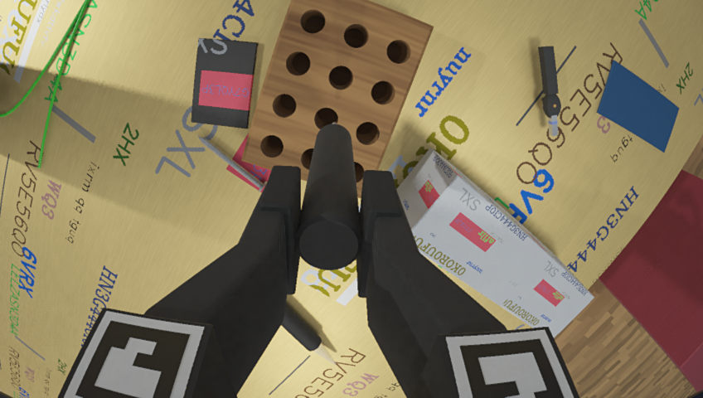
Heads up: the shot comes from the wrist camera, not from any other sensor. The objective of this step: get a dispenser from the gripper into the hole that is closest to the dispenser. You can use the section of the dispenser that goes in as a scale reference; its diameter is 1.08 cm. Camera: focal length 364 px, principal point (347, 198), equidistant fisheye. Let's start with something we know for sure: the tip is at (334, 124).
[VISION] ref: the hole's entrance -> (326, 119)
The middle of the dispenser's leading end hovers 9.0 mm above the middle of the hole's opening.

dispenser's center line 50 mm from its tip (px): (332, 158)
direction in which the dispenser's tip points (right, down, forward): [-0.02, -0.43, 0.90]

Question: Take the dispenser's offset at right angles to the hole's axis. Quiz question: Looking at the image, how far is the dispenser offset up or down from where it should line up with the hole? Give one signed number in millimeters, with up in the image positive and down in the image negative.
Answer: -1.0 mm

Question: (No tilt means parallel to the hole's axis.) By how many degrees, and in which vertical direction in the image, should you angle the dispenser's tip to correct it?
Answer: 4° down

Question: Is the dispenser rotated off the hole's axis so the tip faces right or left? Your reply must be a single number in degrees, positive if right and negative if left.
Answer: 1
